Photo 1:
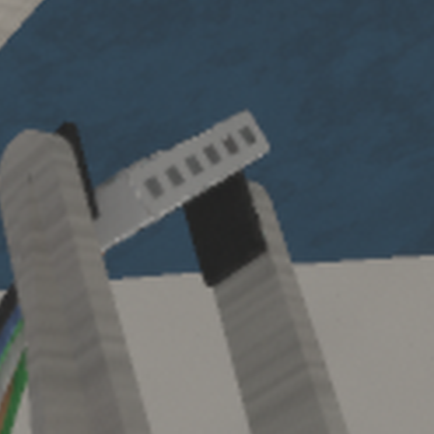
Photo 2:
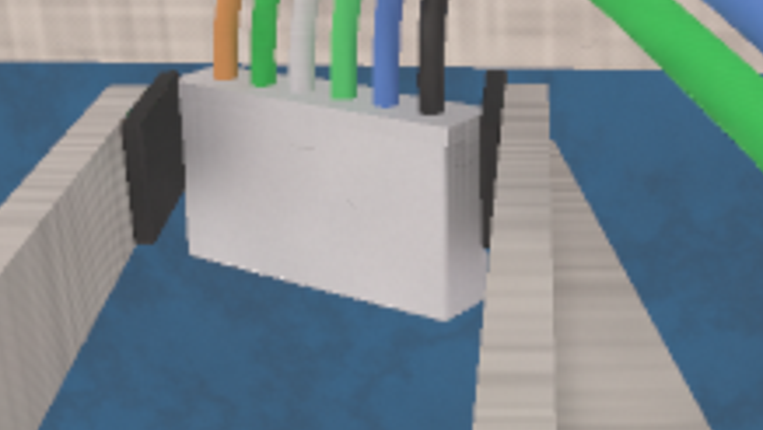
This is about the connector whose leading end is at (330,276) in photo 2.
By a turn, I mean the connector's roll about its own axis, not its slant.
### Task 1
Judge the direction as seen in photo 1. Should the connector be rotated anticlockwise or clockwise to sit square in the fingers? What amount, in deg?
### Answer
Clockwise, 30°
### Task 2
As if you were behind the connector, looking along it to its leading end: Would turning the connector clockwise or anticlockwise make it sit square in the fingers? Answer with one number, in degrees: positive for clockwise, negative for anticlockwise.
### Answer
-30
